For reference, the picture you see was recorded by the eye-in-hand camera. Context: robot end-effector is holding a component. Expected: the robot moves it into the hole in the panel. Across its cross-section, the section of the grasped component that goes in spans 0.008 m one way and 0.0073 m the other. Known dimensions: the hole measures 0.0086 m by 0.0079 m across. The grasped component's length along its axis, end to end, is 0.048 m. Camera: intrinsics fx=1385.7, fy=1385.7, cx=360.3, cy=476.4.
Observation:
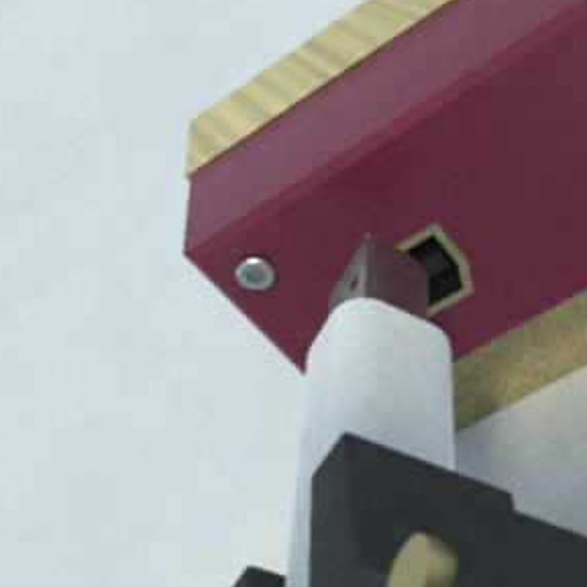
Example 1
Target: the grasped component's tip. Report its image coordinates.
(381, 279)

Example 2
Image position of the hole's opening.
(420, 278)

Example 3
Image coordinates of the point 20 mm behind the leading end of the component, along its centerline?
(377, 406)

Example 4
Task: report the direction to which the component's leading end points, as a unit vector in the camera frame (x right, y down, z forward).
[0.03, -0.66, 0.75]

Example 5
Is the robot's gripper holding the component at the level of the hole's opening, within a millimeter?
No

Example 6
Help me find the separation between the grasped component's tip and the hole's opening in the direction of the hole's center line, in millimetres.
9.1 mm

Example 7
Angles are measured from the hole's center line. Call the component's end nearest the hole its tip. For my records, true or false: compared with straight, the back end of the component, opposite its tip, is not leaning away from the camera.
True

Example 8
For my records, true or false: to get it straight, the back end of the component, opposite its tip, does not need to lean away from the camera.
False

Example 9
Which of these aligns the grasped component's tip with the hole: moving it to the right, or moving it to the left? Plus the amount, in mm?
Right, 3.9 mm

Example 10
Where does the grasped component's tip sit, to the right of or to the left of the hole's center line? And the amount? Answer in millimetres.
Left, 3.9 mm

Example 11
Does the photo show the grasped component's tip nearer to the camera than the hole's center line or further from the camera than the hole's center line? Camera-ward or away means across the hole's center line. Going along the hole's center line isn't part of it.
Nearer

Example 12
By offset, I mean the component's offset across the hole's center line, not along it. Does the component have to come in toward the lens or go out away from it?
out

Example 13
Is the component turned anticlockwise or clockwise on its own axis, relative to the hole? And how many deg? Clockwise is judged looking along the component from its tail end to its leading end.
Anticlockwise, 27°

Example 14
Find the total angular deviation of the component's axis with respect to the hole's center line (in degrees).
5°
